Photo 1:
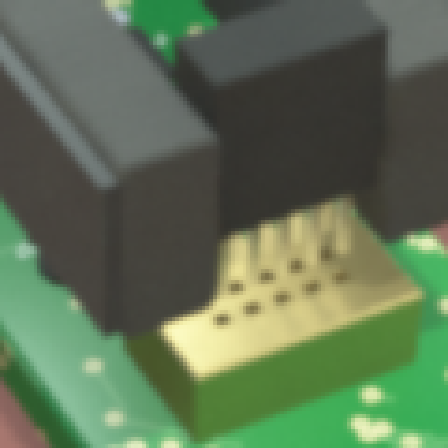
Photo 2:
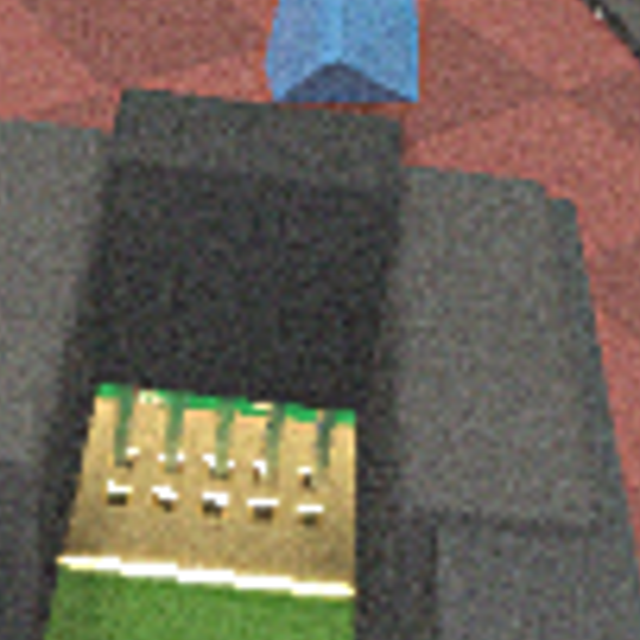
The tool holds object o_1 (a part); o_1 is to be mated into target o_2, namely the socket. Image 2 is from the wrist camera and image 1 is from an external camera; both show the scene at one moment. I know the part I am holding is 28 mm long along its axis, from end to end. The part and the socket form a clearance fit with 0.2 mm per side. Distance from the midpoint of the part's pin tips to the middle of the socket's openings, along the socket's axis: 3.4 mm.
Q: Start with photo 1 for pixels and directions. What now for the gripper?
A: It's lined up and straight, so guide it straight in.

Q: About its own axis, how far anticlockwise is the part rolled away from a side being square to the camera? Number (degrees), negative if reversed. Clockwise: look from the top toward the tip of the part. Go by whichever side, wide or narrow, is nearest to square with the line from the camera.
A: 31
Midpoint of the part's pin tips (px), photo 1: [273, 261]
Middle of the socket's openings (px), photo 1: [272, 286]
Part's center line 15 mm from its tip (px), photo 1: [278, 141]
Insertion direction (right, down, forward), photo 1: [-0.02, 0.58, 0.81]
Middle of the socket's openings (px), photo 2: [216, 487]
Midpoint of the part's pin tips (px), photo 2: [221, 452]
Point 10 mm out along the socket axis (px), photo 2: [227, 384]
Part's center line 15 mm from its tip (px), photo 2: [240, 289]
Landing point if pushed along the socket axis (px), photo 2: [217, 486]
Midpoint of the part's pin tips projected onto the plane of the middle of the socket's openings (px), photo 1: [272, 287]
